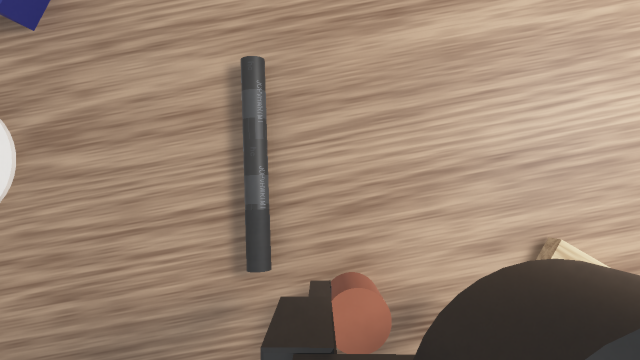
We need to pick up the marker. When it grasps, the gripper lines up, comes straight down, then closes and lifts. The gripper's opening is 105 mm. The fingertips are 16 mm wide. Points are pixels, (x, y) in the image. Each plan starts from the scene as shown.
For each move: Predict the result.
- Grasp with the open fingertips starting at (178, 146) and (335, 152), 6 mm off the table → It's held firmly, and lifts cleanly.
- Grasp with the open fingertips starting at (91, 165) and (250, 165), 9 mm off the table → A finger hits the marker on the way in.
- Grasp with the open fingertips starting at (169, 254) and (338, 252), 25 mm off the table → The fingers miss it, and close on air.
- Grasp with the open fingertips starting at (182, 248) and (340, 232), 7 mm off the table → It's held firmly, and lifts cleanly.
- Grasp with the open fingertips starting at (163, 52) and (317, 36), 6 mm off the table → The fingers miss it, and close on air.
